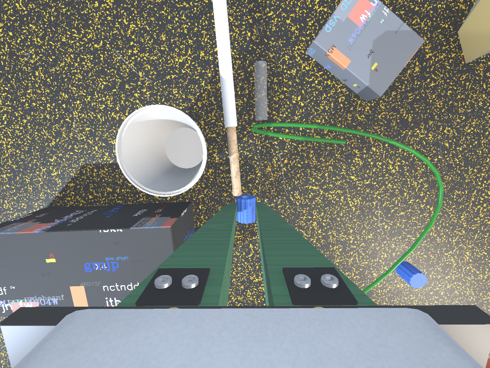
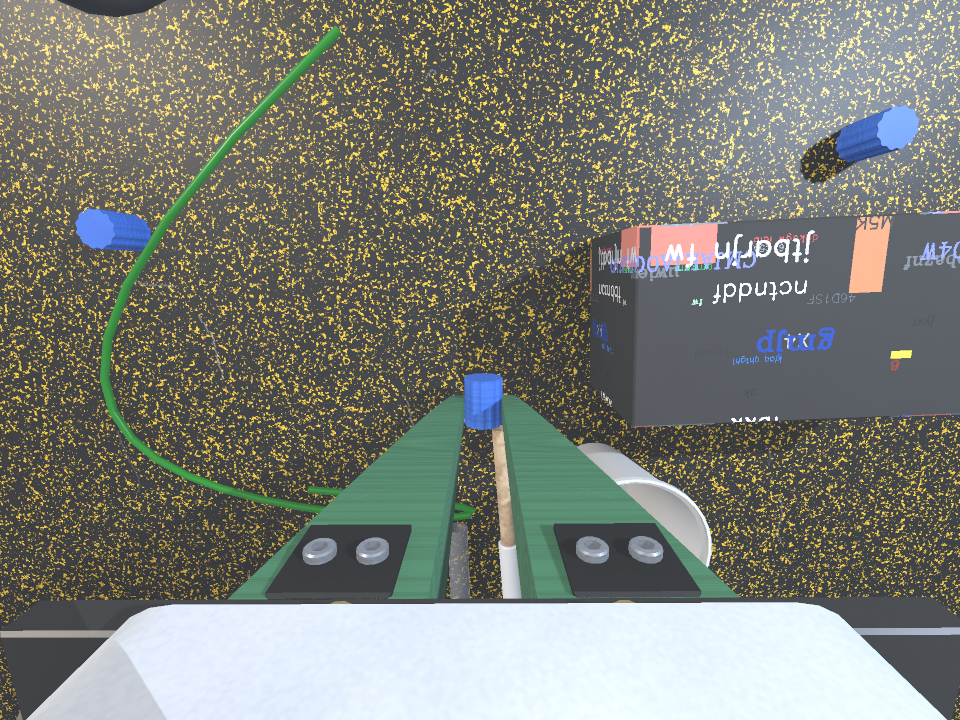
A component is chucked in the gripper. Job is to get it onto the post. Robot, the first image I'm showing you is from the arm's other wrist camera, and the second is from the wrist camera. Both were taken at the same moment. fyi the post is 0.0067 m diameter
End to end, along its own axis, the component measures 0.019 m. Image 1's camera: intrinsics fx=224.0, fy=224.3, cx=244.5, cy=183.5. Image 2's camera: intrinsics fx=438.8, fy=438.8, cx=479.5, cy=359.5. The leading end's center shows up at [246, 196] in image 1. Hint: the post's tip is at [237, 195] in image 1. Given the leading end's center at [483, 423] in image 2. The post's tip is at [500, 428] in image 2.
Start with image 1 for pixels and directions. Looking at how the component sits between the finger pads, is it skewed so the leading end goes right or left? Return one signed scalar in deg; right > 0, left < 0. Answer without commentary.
+0.3

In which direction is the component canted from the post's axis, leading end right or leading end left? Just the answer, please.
Right

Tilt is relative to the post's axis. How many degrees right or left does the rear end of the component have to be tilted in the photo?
4.5° right.

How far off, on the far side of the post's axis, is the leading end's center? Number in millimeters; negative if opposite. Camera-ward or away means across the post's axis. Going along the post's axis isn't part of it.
+0.4

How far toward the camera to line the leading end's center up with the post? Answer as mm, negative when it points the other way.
+0.4
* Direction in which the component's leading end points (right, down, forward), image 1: [0.00, -0.98, -0.21]
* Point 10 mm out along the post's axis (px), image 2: [498, 404]
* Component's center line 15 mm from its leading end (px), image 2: [483, 386]
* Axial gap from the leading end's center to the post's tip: 2.3 mm
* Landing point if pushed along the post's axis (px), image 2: [483, 428]
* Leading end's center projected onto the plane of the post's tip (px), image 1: [245, 194]
